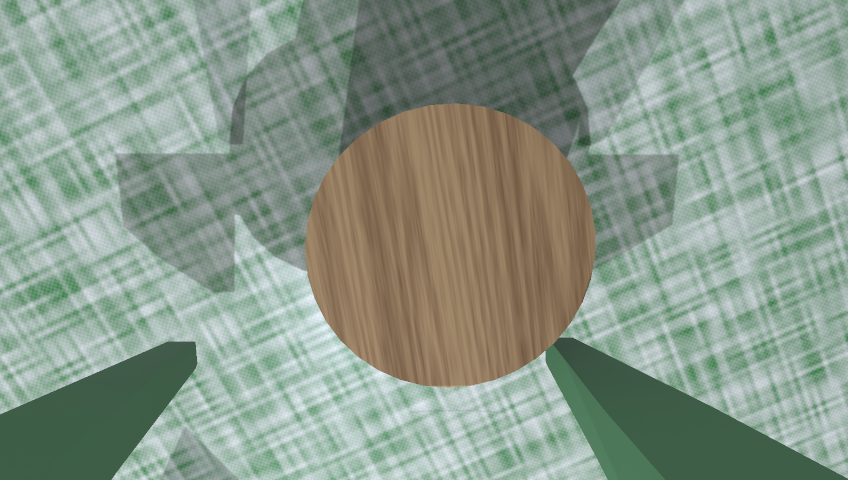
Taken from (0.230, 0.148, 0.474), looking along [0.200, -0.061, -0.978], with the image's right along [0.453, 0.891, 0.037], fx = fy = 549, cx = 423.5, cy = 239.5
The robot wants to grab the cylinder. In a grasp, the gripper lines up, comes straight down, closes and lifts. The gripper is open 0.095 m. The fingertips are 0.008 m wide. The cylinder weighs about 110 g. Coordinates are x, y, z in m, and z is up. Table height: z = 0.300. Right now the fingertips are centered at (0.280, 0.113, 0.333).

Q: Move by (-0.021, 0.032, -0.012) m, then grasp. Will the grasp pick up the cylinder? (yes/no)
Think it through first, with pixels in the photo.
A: Open fingertips: (270, 222) and (606, 221)
Their height above the table: 0.021 m
Way in: clear.
The fingers overlap it by 0.027 m from their tips.
Width at the pads: 0.067 m
Once gripped, the pads press on it head-on.
Weight: about 110 g
Center of mass: (444, 233), 0.003 m horizontally from the middle of where it's gripped
The pads can hold that.
Answer: yes

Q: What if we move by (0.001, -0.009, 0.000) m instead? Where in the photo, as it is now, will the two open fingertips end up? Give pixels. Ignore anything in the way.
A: (167, 369) and (515, 365)

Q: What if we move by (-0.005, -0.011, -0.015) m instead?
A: (173, 333) and (493, 330)

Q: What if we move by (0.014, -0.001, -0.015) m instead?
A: (237, 372) and (550, 368)
